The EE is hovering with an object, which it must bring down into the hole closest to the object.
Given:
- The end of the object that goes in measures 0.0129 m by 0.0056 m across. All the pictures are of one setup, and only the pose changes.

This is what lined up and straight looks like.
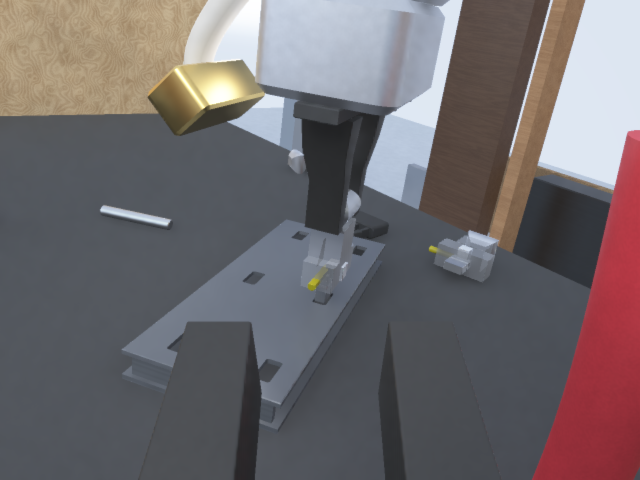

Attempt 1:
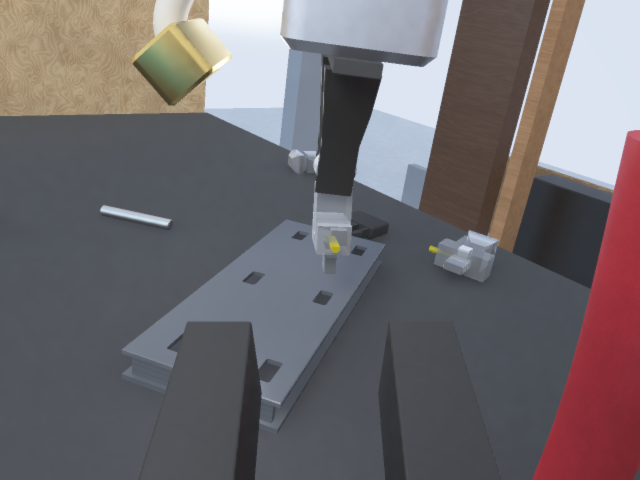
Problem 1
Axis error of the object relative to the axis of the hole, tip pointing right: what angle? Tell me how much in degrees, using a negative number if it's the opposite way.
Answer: 5
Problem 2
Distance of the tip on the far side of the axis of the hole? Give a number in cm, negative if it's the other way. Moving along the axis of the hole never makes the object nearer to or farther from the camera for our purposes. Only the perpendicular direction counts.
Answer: -0.71
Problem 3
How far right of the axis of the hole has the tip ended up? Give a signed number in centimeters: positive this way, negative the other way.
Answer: 0.07
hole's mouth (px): (323, 297)

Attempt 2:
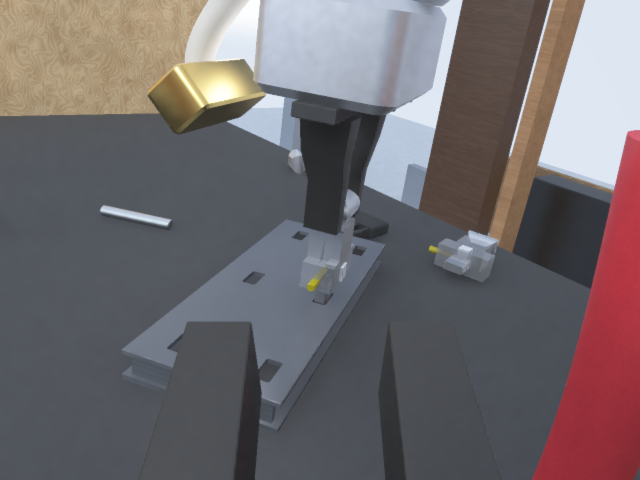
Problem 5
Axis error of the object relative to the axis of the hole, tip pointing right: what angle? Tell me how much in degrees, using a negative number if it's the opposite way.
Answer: 0
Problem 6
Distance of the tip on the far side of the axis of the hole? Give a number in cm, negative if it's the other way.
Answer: -0.08
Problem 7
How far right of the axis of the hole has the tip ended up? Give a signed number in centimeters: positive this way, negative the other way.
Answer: -0.01
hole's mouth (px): (323, 297)

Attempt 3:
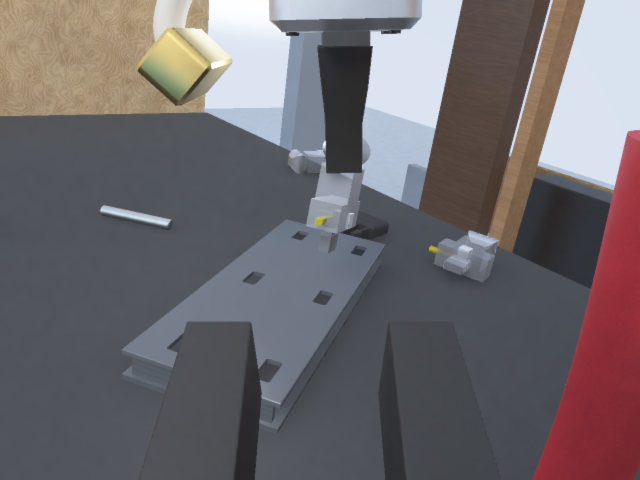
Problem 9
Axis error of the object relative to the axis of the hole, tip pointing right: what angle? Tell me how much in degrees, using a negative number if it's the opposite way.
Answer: -3
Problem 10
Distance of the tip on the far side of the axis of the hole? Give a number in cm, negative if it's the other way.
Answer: 0.07
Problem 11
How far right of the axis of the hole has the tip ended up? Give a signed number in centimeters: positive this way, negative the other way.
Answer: -0.17
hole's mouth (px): (323, 297)

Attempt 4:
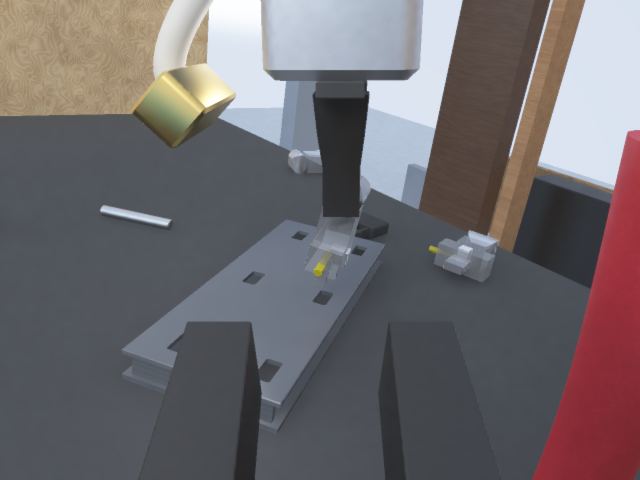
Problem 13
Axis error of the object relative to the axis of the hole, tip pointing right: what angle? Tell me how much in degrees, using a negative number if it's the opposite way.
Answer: -7
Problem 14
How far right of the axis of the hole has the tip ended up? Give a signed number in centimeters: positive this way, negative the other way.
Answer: -0.19
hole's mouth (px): (323, 297)

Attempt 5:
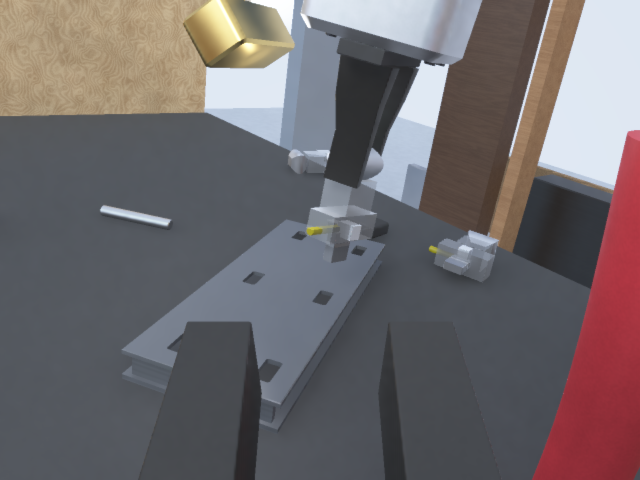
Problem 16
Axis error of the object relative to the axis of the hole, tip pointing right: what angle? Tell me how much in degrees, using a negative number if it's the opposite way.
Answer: -3
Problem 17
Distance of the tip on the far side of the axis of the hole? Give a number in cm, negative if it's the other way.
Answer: 0.09
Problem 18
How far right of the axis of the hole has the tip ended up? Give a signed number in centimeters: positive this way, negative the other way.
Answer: 0.28
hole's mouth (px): (323, 297)

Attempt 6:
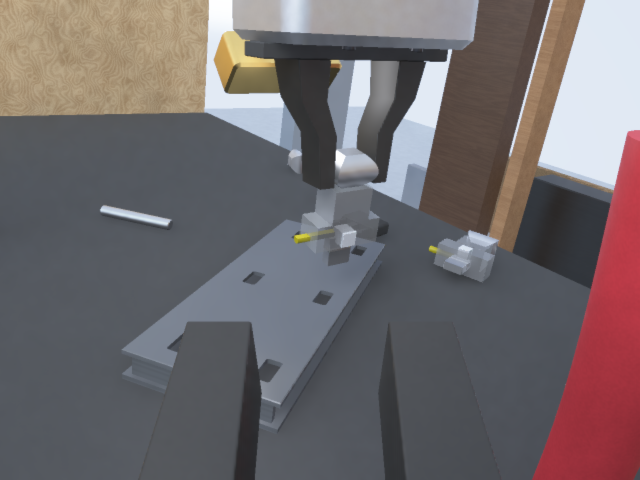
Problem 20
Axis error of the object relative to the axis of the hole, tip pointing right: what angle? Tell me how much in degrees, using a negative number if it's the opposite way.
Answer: 1
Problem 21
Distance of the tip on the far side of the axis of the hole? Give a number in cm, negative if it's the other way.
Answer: 0.06
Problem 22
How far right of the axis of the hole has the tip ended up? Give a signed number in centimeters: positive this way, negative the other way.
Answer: 0.33
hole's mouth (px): (323, 297)

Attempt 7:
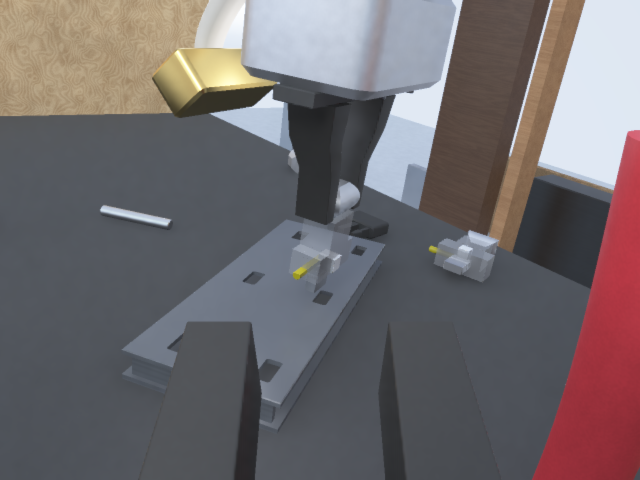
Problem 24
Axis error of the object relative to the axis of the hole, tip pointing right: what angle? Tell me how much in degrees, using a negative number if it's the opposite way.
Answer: -3
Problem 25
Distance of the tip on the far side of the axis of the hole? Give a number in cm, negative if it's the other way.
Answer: 0.03
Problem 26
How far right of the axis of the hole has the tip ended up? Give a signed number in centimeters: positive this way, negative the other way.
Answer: -0.48
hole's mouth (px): (323, 297)
